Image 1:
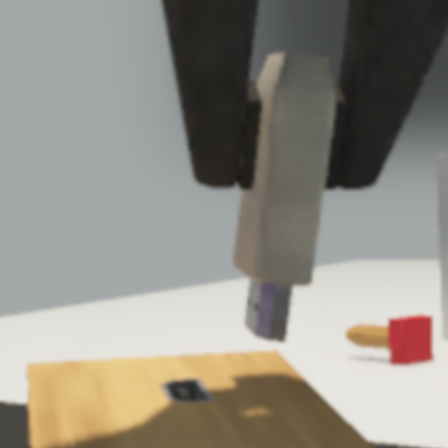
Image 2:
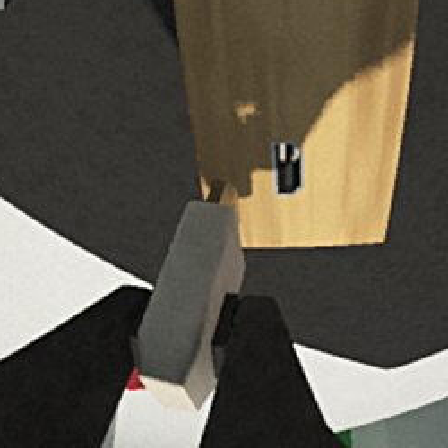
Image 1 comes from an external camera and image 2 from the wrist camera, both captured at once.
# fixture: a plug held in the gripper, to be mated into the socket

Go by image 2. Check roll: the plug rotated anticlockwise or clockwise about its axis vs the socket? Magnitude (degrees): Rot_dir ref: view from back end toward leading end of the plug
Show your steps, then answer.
Across its leading end, its midline runs from (217, 201) to (239, 204)
Matched to the socket, that would run from (217, 201) to (239, 204)
So it's rolled about 0°
Answer: 0 deg
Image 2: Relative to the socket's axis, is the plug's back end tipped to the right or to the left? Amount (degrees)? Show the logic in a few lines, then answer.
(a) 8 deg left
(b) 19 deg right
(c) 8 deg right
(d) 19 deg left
Leading end at (228, 203)
30 mm back along its center line: (189, 329)
If it were straight, that would be at (216, 332)
The difference has a component of 27.1 px to the left
At about 6.12 px/mm, that's 27.1 / 6.12 = 4.4 mm
Its back end leans asin(4.4 / 30) = 8° that way, so its leading end points to the right
Answer: a
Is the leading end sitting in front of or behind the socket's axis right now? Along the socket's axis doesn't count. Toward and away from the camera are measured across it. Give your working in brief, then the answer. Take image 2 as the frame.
Image 2: leading end at (228, 203), socket at (288, 169)
Image 1: leading end at (262, 333), socket at (185, 390)
Let g be the gap along the axis, d the offset away from image 2's camera, and s the offset to the right in image 2
s ≈ -12.3 mm
In image 2 it looks 6.9 mm out along the axis: 0.69 g + 0.72 d + 0.06 s = 6.9
In image 1 it looks 8.3 mm out along the axis: 0.98 g + 0.22 d - 0.01 s = 8.3
Solving: g = 7.6 mm, d = 3.3 mm
Answer: Behind
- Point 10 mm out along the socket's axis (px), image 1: (183, 325)
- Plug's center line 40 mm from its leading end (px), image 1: (295, 74)
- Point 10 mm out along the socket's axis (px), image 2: (289, 203)
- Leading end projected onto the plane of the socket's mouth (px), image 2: (231, 177)
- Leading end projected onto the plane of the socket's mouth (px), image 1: (263, 382)
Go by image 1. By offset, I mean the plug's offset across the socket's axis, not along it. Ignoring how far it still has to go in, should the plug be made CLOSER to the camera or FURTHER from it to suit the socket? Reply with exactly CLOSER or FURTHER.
CLOSER
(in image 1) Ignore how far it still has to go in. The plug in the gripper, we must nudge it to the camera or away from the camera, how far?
To the camera, 4.0 mm.
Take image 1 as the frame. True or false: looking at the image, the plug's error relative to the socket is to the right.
True
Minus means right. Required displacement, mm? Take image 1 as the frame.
12.1 mm
